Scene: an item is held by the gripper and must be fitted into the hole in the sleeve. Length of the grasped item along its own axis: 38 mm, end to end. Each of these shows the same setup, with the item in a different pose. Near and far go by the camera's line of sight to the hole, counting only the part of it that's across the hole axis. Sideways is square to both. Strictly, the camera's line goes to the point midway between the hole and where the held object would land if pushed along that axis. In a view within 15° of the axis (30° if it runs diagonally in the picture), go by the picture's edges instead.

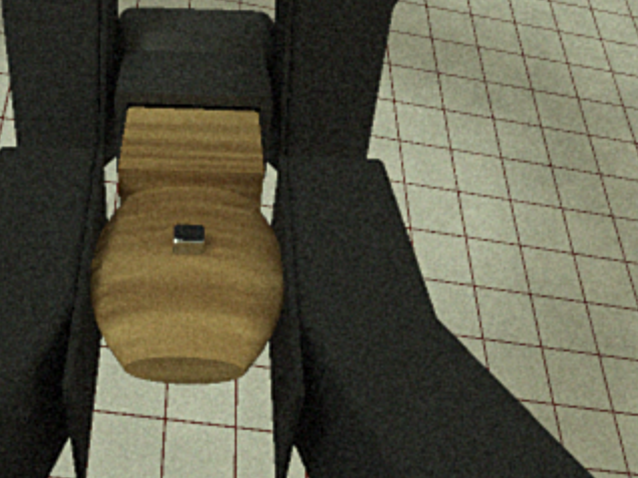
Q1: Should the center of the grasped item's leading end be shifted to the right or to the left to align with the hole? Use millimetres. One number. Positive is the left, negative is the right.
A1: 0.0
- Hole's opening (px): (192, 137)
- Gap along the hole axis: 0.1 mm

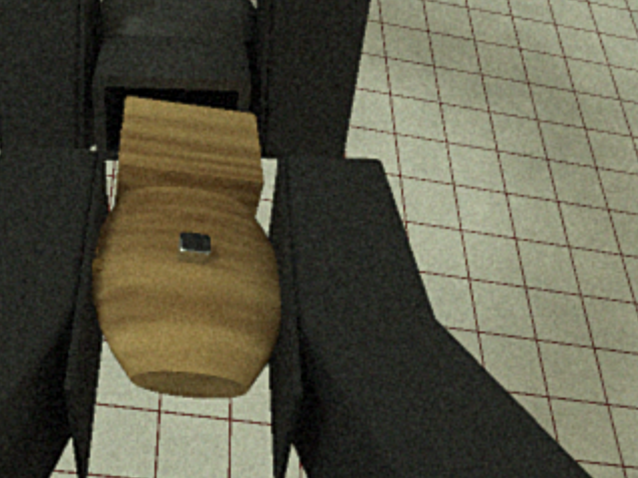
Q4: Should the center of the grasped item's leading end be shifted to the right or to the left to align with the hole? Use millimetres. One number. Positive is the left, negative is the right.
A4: 1.7
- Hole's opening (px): (170, 121)
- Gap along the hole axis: 1.3 mm

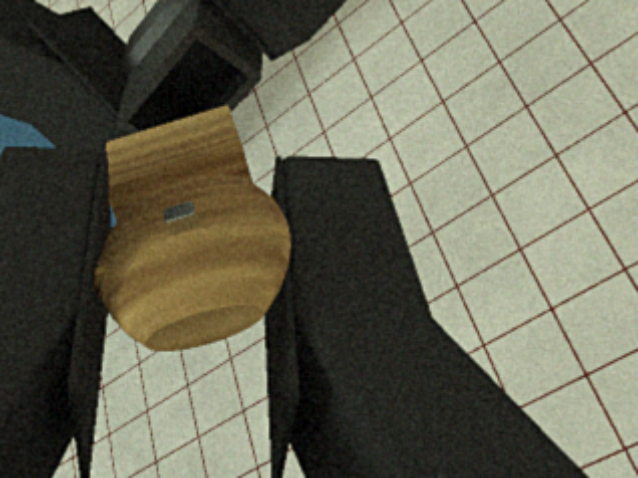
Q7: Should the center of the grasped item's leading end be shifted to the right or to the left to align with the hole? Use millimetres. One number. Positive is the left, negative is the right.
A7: -0.2
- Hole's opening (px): (186, 100)
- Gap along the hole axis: 12.0 mm

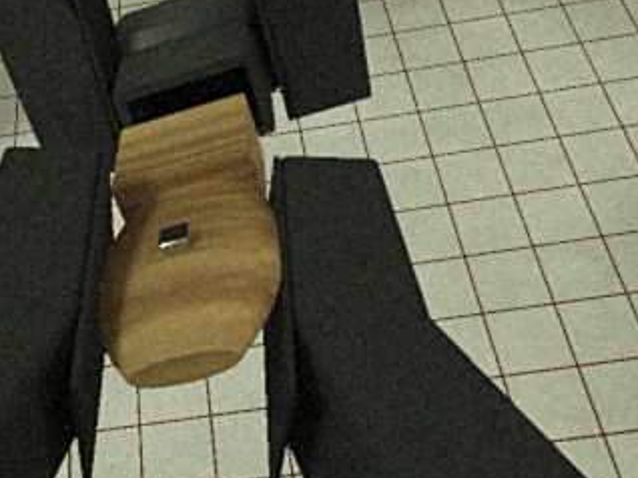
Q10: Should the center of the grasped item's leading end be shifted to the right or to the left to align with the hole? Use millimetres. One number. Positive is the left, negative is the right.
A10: -0.1
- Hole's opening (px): (195, 113)
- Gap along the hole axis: 6.3 mm

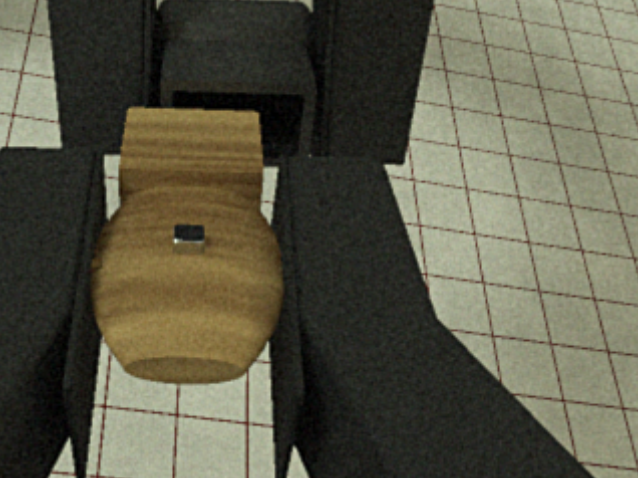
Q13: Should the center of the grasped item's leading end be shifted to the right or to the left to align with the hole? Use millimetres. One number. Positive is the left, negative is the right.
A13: -4.9
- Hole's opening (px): (236, 125)
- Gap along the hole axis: 1.8 mm

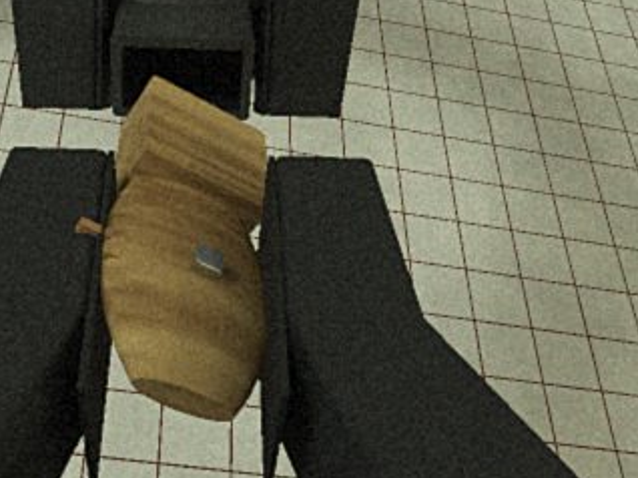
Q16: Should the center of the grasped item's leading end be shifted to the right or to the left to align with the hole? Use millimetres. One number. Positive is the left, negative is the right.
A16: 1.6
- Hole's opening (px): (181, 79)
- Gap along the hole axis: 12.6 mm

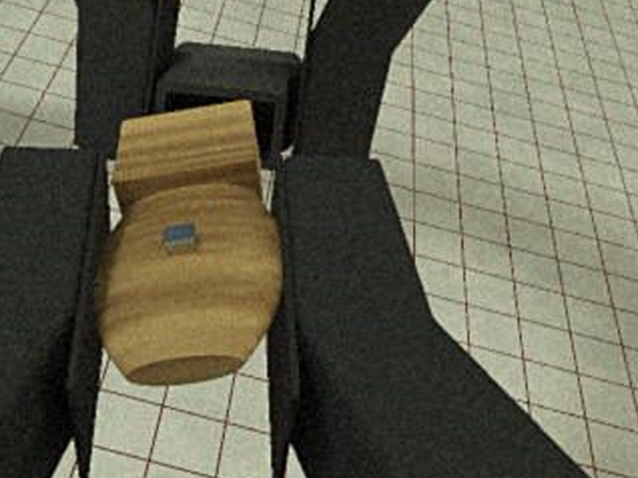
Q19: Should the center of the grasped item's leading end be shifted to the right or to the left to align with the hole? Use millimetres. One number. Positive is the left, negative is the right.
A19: -2.1
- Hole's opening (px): (217, 126)
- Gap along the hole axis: 19.9 mm

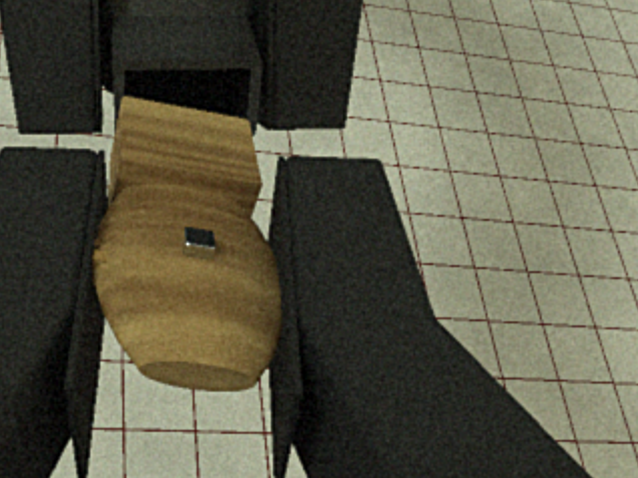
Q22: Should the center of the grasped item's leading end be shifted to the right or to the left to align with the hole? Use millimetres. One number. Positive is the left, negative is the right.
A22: -1.6
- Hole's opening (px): (187, 100)
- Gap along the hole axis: 7.5 mm
